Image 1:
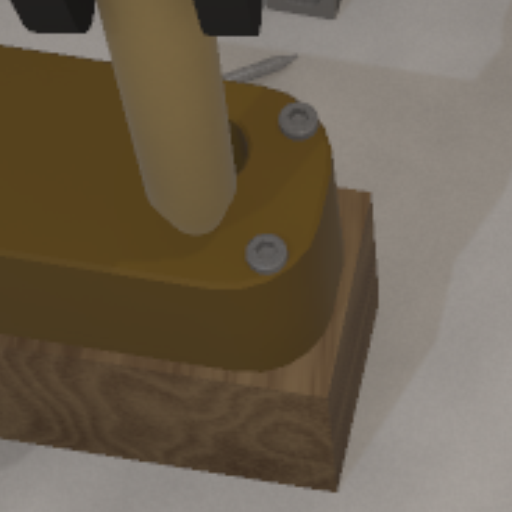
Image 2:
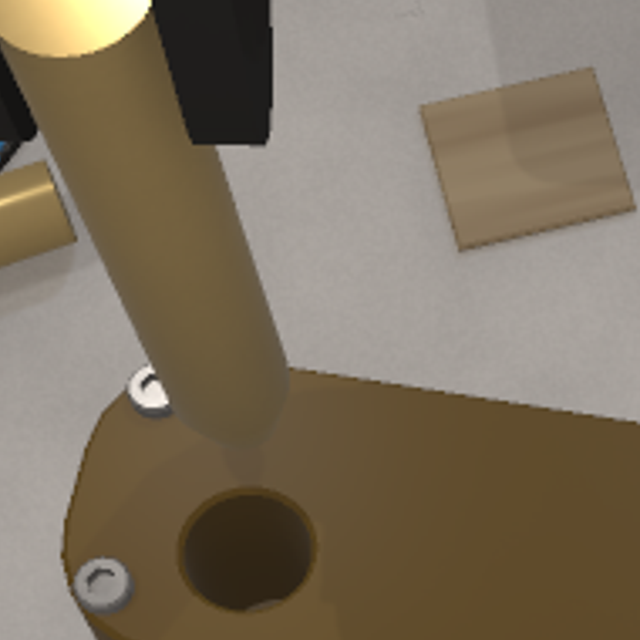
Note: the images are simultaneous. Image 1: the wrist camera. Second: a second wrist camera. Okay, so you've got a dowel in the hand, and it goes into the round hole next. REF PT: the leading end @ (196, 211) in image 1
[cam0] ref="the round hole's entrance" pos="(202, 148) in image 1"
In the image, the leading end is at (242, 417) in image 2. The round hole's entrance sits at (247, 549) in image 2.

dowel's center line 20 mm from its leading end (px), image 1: (178, 118)
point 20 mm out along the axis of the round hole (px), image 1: (175, 53)
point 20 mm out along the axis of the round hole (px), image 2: (215, 445)
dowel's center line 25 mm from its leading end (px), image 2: (181, 265)
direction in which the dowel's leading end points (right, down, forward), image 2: [0.02, 0.33, 0.95]
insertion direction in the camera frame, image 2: [-0.04, 0.34, 0.94]
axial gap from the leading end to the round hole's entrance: 4 mm
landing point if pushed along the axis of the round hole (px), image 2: (247, 436)
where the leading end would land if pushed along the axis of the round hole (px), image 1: (201, 226)
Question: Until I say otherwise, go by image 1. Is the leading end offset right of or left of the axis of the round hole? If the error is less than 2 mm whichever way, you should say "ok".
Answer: left
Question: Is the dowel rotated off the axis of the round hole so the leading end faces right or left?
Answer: left
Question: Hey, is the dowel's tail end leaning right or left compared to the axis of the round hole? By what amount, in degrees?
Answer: 3.4° right
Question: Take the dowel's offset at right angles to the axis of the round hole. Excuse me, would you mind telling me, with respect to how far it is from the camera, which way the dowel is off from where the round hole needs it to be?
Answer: Too near the camera
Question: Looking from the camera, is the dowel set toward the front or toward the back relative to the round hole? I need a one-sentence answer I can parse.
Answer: It is set toward the front.
